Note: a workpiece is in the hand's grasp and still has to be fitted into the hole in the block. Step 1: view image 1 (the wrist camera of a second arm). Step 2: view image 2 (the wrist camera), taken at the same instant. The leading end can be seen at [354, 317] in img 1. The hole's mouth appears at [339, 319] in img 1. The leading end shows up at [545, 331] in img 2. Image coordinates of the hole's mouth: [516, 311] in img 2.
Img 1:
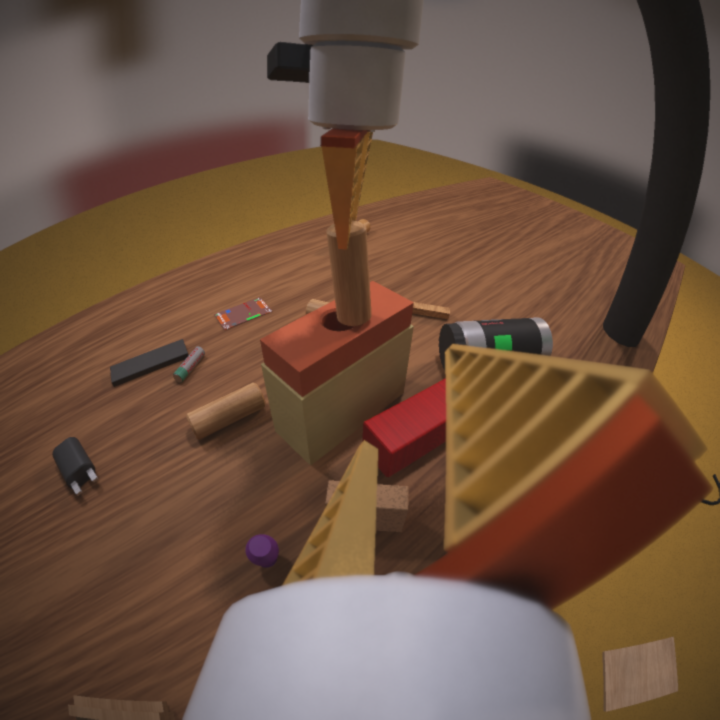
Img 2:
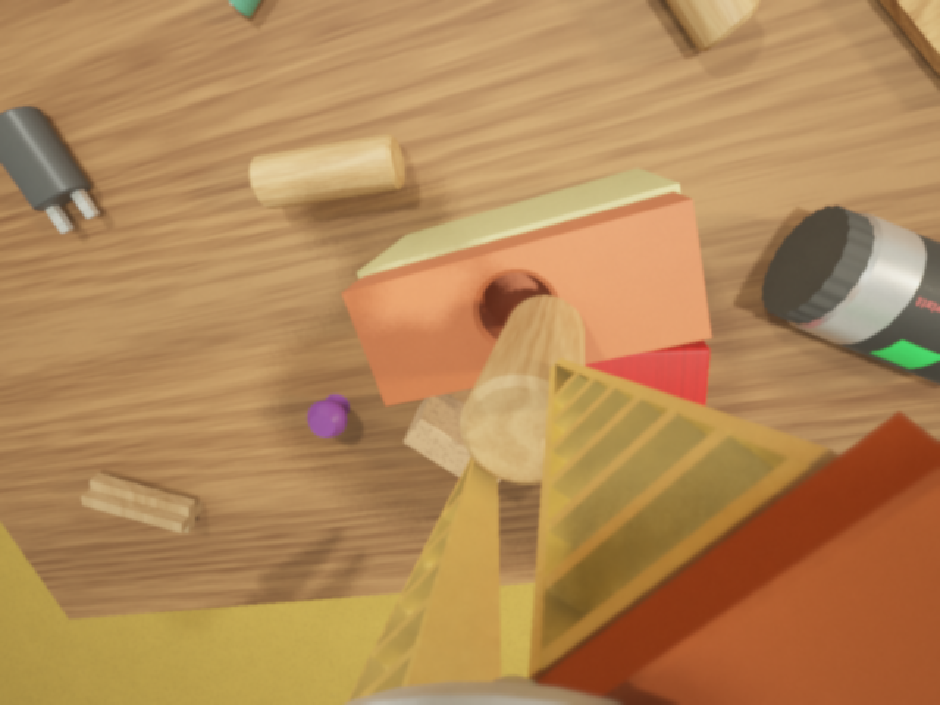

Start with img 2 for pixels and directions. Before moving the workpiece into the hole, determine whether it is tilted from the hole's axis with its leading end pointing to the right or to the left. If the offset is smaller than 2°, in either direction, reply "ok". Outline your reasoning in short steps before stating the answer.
Leading end at [545, 331]
50 mm back along its center line: [531, 385]
If it were straight, that would be at [546, 395]
The difference has a component of 15.3 px to the left
At about 3.66 px/mm, that's 15.3 / 3.66 = 4.2 mm
Its back end leans asin(4.2 / 50) = 5° that way, so its leading end points to the right
So: Right
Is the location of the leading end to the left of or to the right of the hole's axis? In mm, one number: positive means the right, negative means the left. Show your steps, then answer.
Leading end at [545, 331], hole at [516, 311]
Gap along the axis ≈ 2.3 mm
Pushed straight in, it lands at [545, 329]
Its miss has a component of 29.9 px to the right
Scale that way ≈ 2.74 px/mm
Offset = 29.9 / 2.74 = 10.9 mm
So: 10.9
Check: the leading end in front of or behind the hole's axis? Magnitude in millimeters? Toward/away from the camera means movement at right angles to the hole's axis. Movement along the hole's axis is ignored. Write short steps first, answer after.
Img 2: leading end at [545, 331], hole at [516, 311]
Img 1: leading end at [354, 317], hole at [339, 319]
Let g be the gap along the axis, d the offset away from img 2's camera, and s the offset to the right in img 2
s ≈ 10.9 mm
In img 2 it looks 5.7 mm out along the axis: 0.32 g + 0.94 d - 0.09 s = 5.7
In img 1 it looks 1.3 mm out along the axis: 0.81 g - 0.54 d + 0.25 s = 1.3
Solving: g = 2.4 mm, d = 6.3 mm
So: Behind, 6.3 mm
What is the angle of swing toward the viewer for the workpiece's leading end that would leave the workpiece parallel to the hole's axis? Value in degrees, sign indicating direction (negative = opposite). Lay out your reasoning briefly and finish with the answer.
Leading end at [545, 331]
50 mm back along its center line: [531, 385]
If it were straight, that would be at [546, 395]
The difference has a component of 8.3 px toward the viewer
At about 3.24 px/mm, that's 8.3 / 3.24 = 2.6 mm
Its back end leans asin(2.6 / 50) = 3° that way, so its leading end points away from the viewer
So: 3
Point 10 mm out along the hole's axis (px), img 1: [339, 308]
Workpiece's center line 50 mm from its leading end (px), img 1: [349, 262]
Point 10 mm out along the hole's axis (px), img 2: [515, 321]
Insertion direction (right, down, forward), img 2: [0.13, -0.39, 0.91]
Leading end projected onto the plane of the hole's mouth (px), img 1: [354, 319]
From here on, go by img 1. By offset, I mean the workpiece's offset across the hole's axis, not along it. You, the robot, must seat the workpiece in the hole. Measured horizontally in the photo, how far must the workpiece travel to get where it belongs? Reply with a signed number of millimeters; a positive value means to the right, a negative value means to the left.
-12.5 mm
